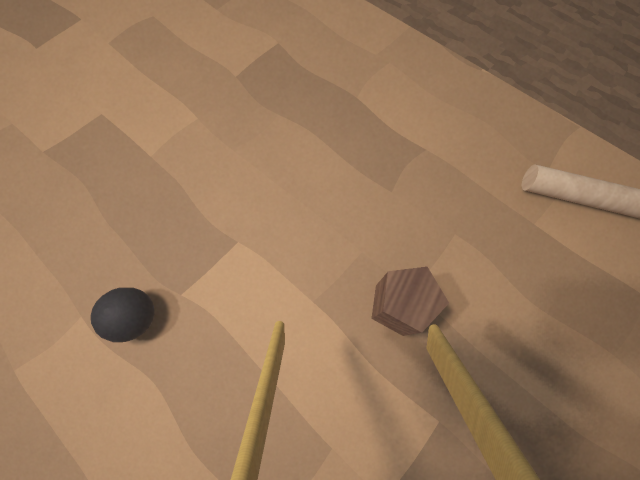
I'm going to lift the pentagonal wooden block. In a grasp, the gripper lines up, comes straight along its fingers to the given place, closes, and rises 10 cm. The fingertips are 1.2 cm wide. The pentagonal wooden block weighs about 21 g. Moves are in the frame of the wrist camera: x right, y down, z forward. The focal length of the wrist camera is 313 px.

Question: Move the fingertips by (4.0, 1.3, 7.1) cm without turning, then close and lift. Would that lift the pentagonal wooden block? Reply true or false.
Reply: true

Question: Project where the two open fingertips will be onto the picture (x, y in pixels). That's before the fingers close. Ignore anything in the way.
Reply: (365, 319) and (453, 321)

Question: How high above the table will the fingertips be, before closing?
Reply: 1.6 cm
